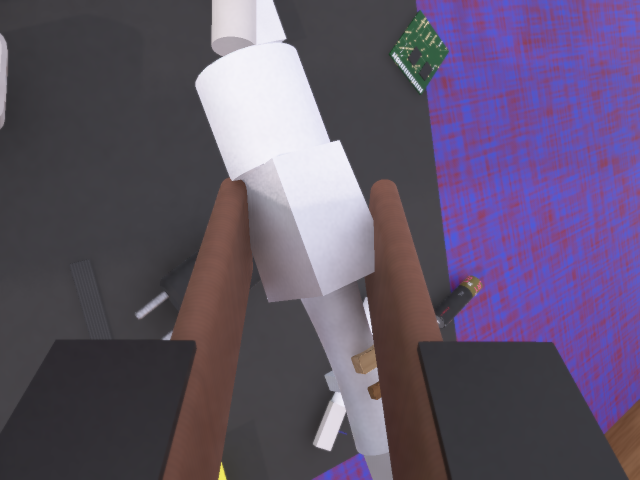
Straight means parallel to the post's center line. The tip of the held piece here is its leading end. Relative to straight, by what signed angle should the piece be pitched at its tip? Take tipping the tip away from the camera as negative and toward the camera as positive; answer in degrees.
-4°
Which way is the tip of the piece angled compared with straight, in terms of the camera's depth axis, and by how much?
Toward the camera, 4°
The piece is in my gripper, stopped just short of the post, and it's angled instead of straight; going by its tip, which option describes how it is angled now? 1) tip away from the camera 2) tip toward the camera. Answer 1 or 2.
2
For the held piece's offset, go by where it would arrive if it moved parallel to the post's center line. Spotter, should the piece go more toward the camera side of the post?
No
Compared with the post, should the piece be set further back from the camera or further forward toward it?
Further back
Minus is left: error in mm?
2.2 mm
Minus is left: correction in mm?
-2.2 mm
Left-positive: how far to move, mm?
2.2 mm
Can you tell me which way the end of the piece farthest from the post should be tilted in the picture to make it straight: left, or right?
Left
